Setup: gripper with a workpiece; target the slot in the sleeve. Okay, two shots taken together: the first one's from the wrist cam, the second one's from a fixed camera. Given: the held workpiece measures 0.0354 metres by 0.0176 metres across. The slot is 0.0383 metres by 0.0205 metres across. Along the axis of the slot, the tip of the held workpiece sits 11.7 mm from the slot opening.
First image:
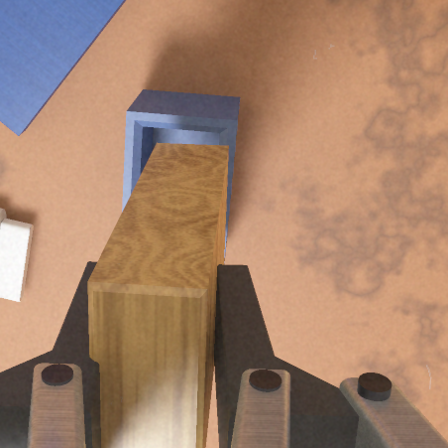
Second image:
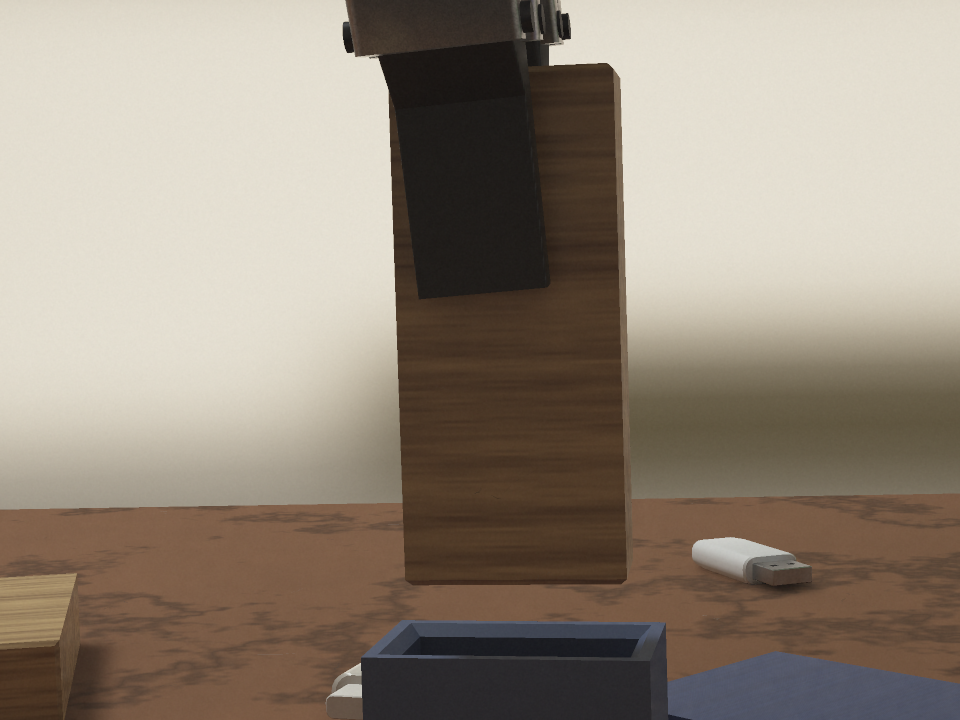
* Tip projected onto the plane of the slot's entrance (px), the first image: (194, 196)
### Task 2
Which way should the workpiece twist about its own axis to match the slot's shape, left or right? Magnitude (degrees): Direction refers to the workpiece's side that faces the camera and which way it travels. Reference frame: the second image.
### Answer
Left, 3°
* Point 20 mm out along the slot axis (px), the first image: (167, 227)
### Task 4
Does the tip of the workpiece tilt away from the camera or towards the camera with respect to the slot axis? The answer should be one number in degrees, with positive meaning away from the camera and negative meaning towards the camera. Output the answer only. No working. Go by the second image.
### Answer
0
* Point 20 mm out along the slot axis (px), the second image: (514, 520)
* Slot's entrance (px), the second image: (518, 639)
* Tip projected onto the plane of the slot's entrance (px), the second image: (523, 646)
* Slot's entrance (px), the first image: (175, 200)
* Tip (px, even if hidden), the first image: (191, 211)
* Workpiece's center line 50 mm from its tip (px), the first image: (169, 300)
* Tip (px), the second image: (521, 575)
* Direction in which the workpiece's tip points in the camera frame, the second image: [0.03, 1.00, 0.06]
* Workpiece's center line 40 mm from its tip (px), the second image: (514, 331)
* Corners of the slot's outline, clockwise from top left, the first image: (141, 128), (219, 134), (208, 269), (134, 262)
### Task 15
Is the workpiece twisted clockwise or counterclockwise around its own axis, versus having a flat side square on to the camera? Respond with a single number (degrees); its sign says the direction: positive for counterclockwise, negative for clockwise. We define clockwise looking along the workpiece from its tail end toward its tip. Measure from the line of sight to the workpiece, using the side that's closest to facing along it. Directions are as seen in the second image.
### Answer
-7
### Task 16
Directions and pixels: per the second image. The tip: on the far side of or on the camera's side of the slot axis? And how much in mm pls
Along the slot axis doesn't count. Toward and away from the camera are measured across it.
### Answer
Camera's side, 5 mm
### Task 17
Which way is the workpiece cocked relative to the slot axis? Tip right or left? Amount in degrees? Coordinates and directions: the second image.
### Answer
0°
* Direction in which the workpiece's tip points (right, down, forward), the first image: [0.13, -0.32, 0.94]
